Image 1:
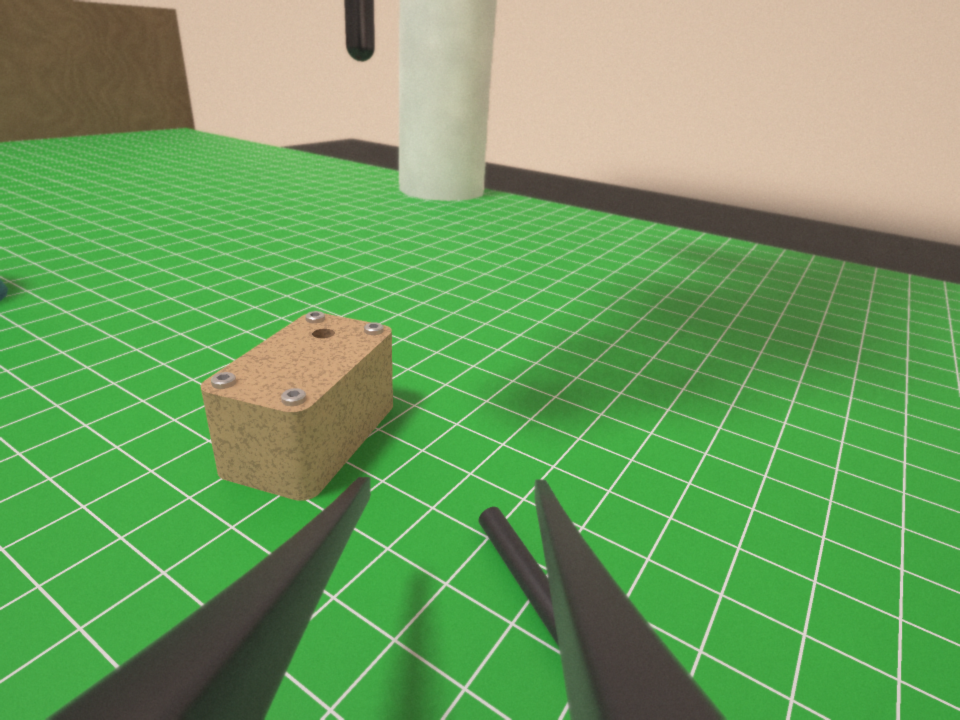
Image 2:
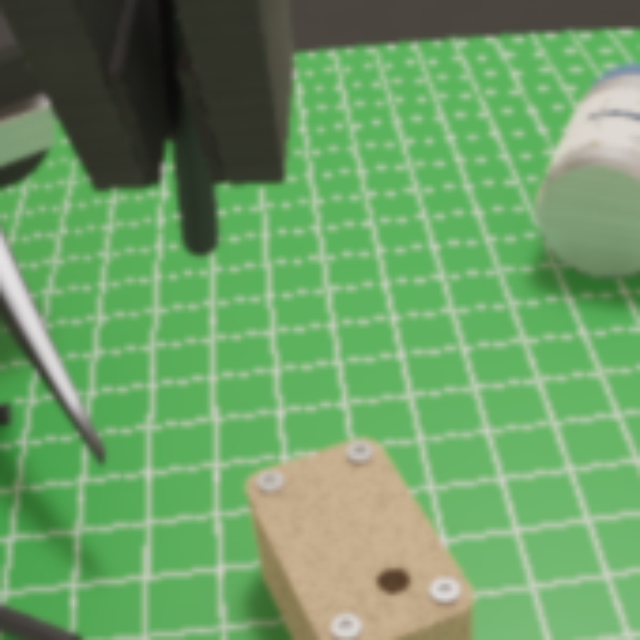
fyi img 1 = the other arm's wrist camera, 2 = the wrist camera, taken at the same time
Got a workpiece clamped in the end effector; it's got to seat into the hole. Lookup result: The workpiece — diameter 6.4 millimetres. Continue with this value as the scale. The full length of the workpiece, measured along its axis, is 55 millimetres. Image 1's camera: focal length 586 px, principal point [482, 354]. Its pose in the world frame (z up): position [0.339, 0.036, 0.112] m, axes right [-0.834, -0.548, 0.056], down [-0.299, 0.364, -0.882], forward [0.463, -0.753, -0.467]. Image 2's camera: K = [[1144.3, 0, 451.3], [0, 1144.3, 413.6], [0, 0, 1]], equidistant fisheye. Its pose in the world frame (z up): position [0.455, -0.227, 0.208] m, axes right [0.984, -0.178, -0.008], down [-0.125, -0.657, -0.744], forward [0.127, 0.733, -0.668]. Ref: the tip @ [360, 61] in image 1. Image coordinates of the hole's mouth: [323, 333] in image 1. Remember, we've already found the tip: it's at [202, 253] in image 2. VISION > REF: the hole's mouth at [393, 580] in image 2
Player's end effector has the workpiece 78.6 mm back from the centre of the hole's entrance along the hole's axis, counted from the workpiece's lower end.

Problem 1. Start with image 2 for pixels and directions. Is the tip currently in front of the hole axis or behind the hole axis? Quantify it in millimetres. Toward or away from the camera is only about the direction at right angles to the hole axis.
behind, 6.8 mm
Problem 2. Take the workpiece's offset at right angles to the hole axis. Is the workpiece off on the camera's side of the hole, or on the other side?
the other side
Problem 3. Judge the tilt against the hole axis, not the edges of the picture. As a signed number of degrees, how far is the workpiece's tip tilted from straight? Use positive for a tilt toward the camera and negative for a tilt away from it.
-4°
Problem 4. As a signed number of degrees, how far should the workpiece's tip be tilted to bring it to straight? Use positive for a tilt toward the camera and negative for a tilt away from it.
+4°
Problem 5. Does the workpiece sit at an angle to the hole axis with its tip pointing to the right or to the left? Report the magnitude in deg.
left, 3°
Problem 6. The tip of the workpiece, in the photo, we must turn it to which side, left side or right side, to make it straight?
right
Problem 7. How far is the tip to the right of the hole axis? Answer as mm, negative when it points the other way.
-26.8
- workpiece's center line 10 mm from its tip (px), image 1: [359, 10]
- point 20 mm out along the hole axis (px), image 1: [318, 273]
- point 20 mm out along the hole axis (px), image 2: [388, 513]
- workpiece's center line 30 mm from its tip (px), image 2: [187, 89]
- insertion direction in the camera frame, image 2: [0.01, 0.74, 0.67]
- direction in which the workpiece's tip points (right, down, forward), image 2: [-0.06, 0.70, 0.71]
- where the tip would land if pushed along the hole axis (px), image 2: [260, 573]
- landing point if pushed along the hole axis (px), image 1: [372, 367]
